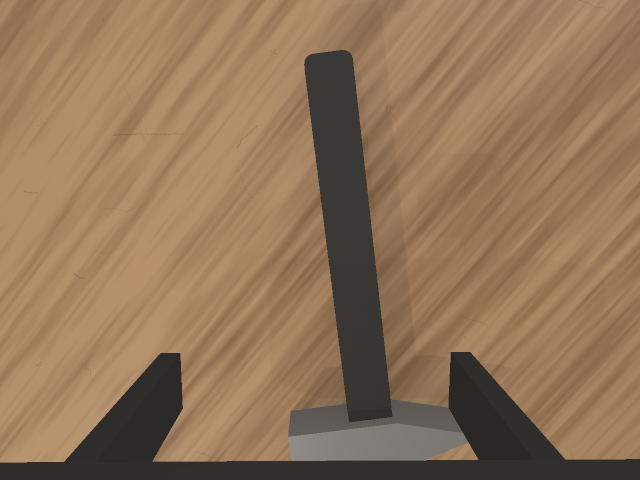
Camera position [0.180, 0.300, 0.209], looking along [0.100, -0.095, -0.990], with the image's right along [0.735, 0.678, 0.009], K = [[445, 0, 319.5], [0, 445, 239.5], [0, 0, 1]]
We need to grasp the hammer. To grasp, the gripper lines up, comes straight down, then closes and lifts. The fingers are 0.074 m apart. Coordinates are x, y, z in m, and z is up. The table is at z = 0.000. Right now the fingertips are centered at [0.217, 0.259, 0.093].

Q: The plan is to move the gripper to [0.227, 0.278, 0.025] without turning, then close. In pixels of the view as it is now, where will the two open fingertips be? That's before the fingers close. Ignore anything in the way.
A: [275, 291] and [448, 291]

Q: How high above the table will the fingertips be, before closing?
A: 0.025 m

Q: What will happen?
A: The fingers miss it, and close on air.

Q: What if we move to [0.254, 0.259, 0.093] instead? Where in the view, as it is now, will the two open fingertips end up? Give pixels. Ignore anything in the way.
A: [280, 463] and [540, 462]
